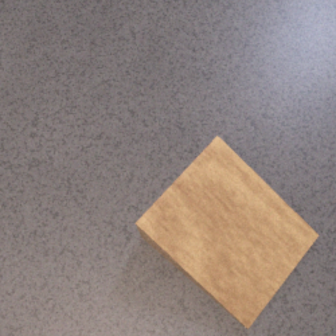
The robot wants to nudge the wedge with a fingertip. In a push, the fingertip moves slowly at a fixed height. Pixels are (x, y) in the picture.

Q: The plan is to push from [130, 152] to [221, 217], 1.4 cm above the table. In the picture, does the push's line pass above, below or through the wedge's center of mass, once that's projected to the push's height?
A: Through it

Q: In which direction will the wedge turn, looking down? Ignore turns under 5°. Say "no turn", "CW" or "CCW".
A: no turn
